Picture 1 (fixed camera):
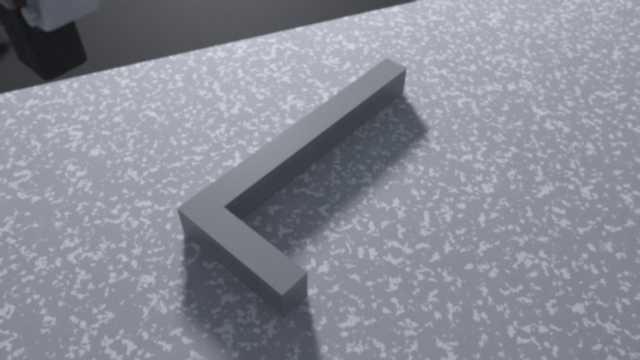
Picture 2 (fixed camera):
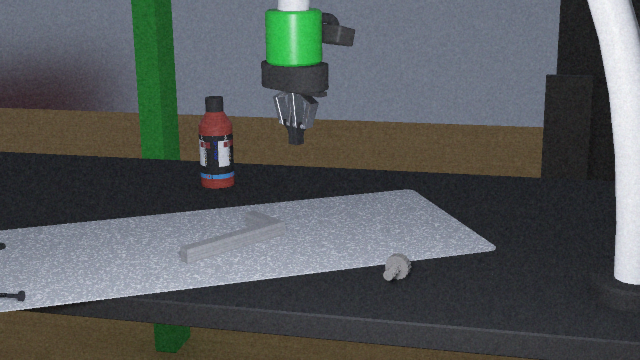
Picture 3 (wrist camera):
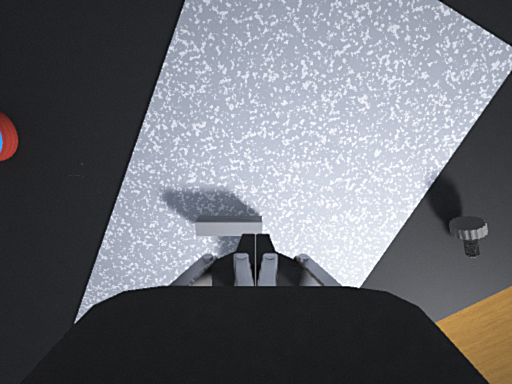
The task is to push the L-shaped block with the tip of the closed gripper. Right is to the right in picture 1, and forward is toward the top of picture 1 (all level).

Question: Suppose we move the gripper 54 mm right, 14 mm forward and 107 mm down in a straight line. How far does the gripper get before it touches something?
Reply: About 113 mm
